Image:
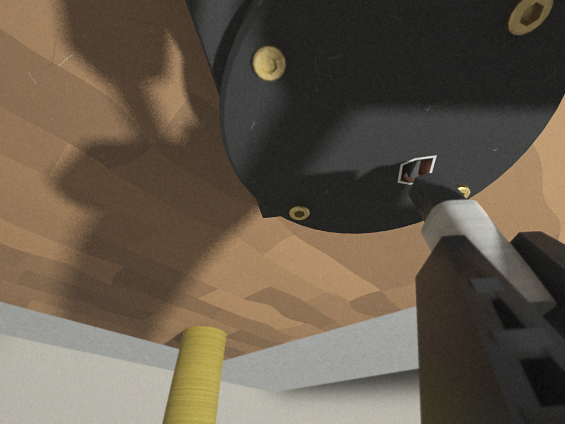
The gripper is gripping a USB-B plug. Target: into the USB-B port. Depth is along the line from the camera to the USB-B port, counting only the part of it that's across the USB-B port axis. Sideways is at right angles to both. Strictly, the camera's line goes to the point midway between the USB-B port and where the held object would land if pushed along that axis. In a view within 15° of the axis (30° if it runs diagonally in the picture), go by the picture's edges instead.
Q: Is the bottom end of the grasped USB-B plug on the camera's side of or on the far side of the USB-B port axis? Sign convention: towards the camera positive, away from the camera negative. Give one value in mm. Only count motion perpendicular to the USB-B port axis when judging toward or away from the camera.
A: 2

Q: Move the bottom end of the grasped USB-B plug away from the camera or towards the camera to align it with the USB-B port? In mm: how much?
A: away, 2 mm

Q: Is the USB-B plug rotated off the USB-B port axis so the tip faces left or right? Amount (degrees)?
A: left, 5°

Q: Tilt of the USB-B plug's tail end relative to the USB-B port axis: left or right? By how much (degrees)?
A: right, 5°

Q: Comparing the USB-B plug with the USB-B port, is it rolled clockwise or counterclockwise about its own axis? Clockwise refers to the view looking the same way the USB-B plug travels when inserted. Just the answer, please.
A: clockwise

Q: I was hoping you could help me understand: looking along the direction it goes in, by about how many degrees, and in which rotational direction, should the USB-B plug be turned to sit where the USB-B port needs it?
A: 11° counterclockwise
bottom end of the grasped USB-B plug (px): (425, 184)
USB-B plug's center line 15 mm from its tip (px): (453, 228)
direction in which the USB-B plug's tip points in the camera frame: [-0.06, -0.72, 0.69]
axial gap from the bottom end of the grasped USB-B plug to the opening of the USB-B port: 8 mm
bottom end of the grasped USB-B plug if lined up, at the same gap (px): (424, 191)
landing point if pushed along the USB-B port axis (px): (415, 165)
